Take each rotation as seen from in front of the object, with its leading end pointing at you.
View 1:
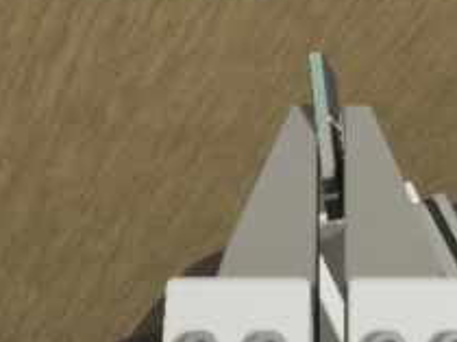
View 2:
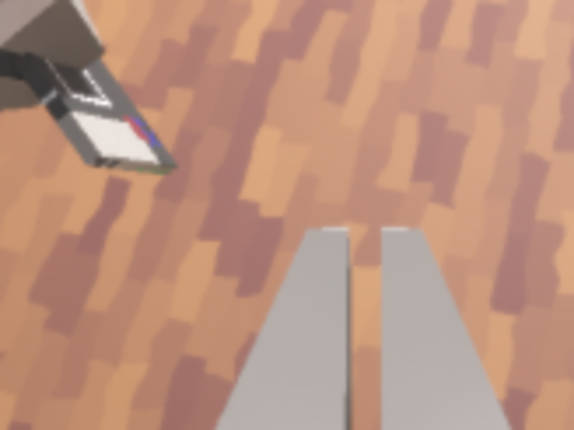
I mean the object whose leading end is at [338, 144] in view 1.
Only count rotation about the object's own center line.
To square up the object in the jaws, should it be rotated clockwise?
no

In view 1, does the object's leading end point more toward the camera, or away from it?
away
